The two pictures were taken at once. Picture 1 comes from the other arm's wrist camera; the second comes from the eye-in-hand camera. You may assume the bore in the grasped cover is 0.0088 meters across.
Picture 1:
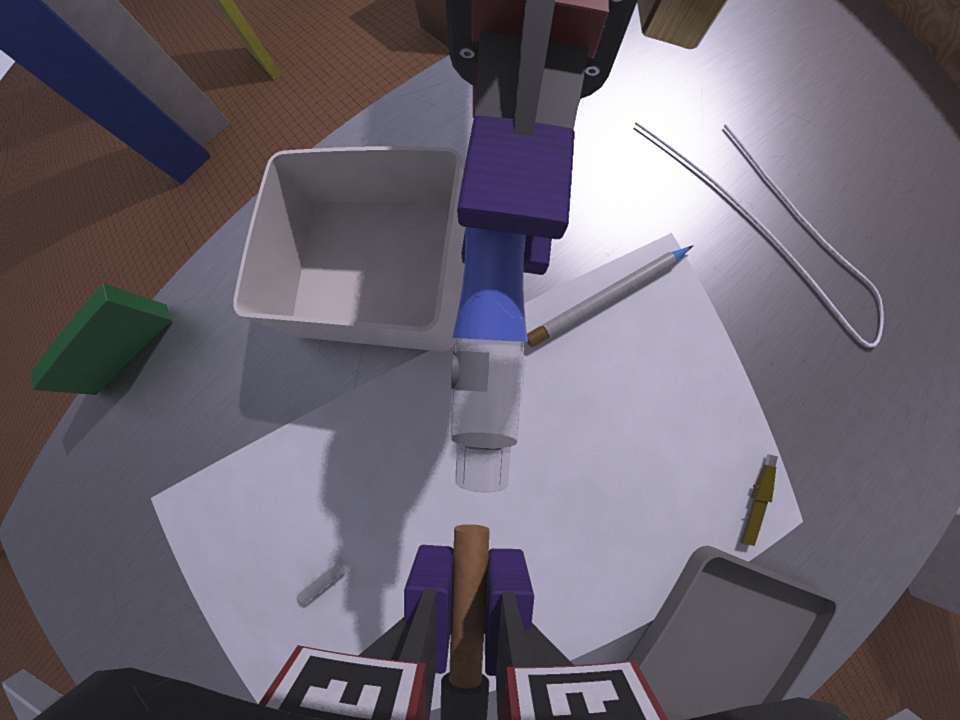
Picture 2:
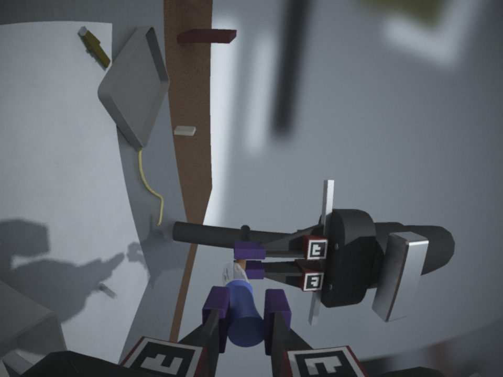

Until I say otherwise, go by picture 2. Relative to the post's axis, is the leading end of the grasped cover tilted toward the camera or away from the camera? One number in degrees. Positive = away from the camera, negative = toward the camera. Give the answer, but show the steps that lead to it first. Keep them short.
Leading end at [232, 270]
50 mm back along its center line: [241, 308]
If it were straight, that would be at [224, 308]
The difference has a component of 2.6 px toward the camera
At about 1.64 px/mm, that's 2.6 / 1.64 = 1.6 mm
Its tail end leans asin(1.6 / 50) = 2° that way, so its leading end points away from the camera
Final answer: +2

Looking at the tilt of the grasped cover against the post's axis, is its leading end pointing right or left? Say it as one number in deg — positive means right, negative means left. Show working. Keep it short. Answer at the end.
Leading end at [232, 270]
50 mm back along its center line: [241, 308]
If it were straight, that would be at [224, 308]
The difference has a component of 17.1 px right
At about 2.04 px/mm, that's 17.1 / 2.04 = 8.4 mm
Its tail end leans asin(8.4 / 50) = 10° that way, so its leading end points left
Final answer: -10

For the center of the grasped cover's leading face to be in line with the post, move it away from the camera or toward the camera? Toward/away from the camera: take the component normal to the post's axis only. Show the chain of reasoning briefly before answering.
Picture 2: leading end at [232, 270], post at [239, 267]
Picture 1: leading end at [481, 483], post at [472, 528]
Let g be the gap along the axis, d the offset away from picture 2's camera, and s the offset to the right in picture 2
s ≈ -4.8 mm
In picture 2 it looks 2.6 mm out along the axis: 0.38 g + 0.92 d + 0.03 s = 2.6
In picture 1 it looks 10.8 mm out along the axis: 0.97 g + 0.03 d - 0.25 s = 10.8
Solving: g = 9.9 mm, d = -1.1 mm
Final answer: Away

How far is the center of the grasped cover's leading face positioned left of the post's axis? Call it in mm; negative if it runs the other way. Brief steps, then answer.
Leading end at [232, 270], post at [239, 267]
Gap along the axis ≈ 9.9 mm
Pushed straight on, it lands at [233, 265]
Its miss has a component of 6.6 px left
Scale that way ≈ 1.38 px/mm
Offset = 6.6 / 1.38 = 4.8 mm
Final answer: +4.8
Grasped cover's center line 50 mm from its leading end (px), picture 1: [493, 268]
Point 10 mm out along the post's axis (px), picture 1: [473, 486]
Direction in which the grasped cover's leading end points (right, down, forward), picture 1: [-0.06, 1.00, 0.06]
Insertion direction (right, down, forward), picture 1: [-0.05, 0.99, -0.11]
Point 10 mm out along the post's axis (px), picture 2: [239, 273]
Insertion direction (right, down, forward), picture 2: [0.00, -0.06, 1.00]
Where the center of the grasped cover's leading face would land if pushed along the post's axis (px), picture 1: [479, 524]
